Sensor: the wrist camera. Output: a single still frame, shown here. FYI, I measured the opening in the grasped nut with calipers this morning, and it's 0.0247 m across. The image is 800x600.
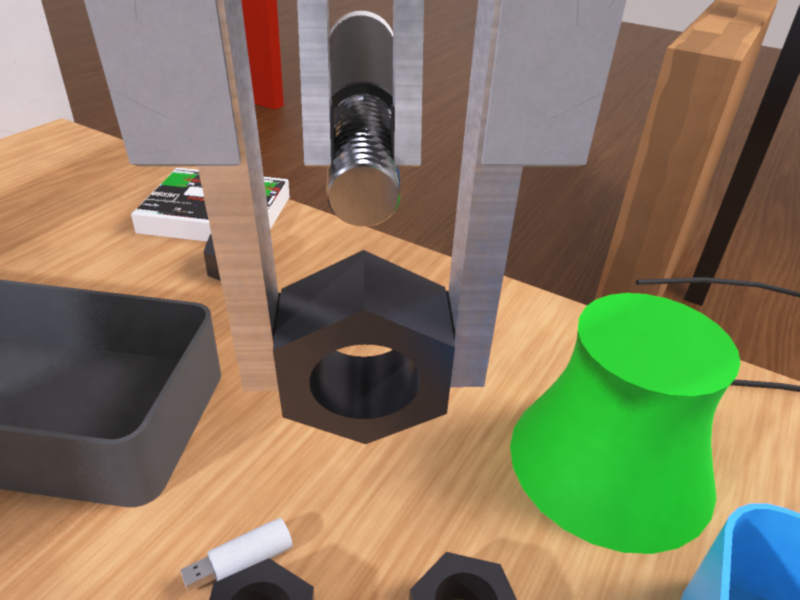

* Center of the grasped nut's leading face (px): (364, 321)
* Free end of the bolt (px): (363, 197)
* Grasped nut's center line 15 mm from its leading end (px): (364, 366)
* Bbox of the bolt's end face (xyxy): [329, 166, 398, 225]
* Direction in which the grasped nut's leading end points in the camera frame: [-0.05, -0.65, 0.75]
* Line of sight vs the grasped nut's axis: 43 deg
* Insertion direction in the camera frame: [-0.05, -0.66, 0.75]
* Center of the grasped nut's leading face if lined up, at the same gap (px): (365, 320)
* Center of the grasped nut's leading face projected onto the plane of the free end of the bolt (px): (362, 198)

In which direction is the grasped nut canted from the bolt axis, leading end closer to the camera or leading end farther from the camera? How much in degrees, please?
0 deg

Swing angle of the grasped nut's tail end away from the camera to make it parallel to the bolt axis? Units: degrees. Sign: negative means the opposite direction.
0

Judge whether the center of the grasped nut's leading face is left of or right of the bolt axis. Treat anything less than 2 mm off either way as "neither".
neither
